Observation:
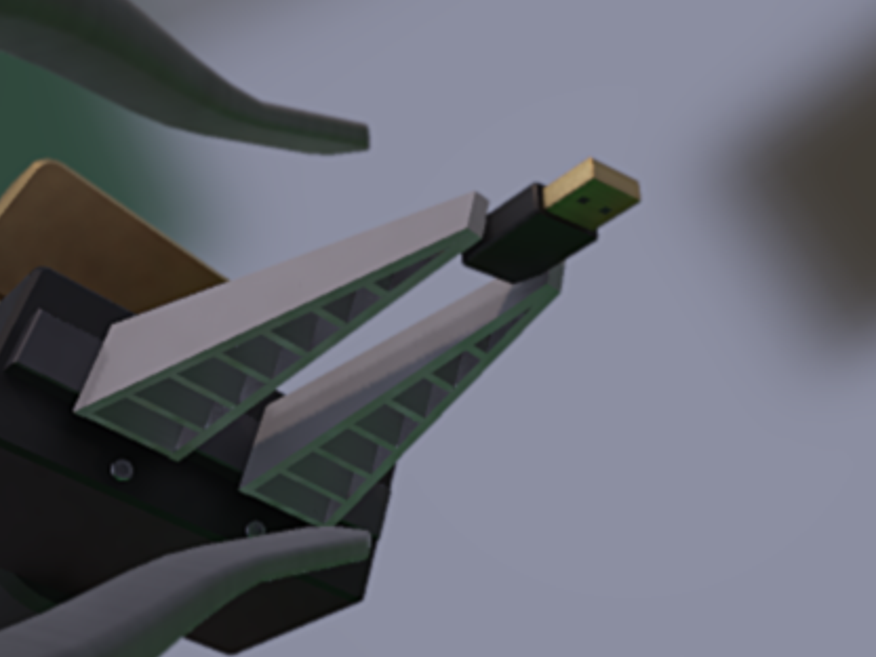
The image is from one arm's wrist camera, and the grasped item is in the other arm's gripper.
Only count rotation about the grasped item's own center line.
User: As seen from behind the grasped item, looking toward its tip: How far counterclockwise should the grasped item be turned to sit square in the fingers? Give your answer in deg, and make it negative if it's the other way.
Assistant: 15.5

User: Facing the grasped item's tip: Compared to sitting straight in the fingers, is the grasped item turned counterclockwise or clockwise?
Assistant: counterclockwise

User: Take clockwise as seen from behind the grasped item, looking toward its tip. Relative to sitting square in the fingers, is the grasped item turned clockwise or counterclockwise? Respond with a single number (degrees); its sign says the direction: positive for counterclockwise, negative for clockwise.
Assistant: -15.5
